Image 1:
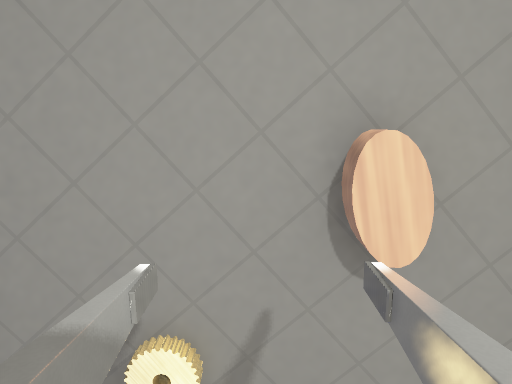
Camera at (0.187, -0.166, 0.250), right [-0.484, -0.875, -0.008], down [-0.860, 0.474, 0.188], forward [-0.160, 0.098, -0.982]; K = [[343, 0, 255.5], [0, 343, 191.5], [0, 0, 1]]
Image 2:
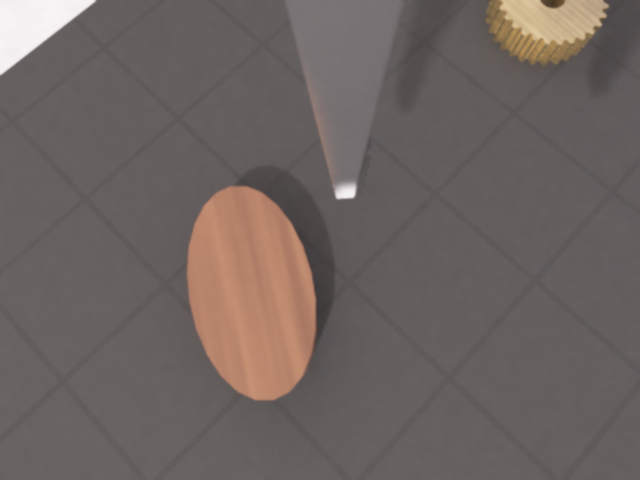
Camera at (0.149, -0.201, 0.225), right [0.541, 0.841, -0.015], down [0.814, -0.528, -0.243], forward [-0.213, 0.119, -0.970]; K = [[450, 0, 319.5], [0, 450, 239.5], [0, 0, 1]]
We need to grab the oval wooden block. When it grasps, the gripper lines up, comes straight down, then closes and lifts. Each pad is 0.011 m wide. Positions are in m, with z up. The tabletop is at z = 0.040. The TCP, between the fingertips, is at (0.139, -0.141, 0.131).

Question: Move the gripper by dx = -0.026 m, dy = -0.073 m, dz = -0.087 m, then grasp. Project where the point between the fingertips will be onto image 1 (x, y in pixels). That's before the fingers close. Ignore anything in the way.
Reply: (384, 195)

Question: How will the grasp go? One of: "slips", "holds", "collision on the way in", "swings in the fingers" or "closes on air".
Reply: holds
